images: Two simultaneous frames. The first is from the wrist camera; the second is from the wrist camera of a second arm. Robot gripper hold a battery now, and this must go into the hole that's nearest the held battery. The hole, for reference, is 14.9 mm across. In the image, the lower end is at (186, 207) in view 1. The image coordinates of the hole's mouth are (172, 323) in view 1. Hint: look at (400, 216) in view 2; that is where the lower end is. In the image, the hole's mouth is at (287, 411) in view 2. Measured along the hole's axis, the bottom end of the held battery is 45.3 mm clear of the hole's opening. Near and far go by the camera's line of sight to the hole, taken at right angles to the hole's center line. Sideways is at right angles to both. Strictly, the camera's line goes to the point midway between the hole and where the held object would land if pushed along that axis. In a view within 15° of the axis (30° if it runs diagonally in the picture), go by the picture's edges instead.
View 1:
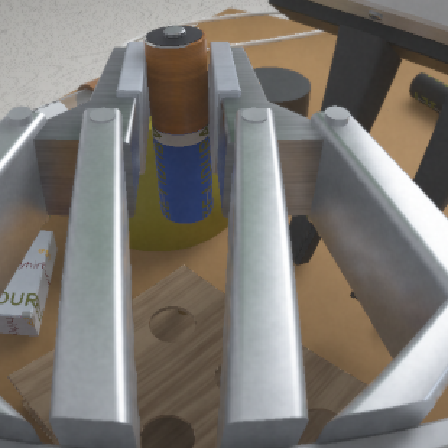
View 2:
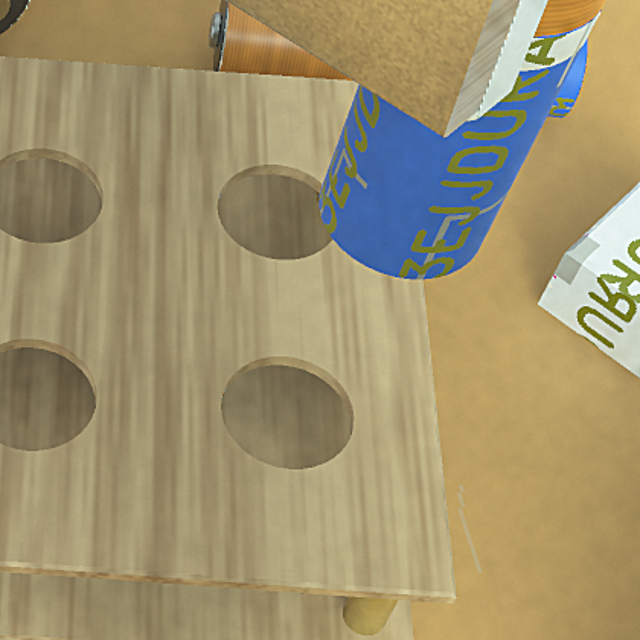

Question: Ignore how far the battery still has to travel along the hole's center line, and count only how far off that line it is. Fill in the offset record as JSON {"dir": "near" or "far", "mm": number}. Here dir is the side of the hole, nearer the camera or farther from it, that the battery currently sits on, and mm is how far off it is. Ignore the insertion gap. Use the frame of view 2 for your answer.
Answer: {"dir": "near", "mm": 7.6}
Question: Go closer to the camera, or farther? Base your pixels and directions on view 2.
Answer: Farther.
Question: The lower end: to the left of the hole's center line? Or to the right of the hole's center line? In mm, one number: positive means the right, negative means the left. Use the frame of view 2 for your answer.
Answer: 3.7
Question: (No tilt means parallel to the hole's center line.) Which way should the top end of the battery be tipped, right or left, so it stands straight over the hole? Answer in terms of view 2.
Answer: It should be tipped left.
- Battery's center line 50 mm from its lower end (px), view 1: (174, 34)
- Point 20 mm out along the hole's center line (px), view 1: (170, 285)
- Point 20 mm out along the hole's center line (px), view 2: (323, 307)
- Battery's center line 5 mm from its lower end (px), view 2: (417, 177)
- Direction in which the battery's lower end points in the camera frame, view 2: [-0.07, 0.56, 0.82]
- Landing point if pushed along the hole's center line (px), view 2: (300, 477)
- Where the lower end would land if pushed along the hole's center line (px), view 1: (188, 308)
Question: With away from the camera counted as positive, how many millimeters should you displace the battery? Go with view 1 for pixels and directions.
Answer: -6.4 mm
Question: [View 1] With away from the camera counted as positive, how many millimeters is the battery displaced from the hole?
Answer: 6.4 mm
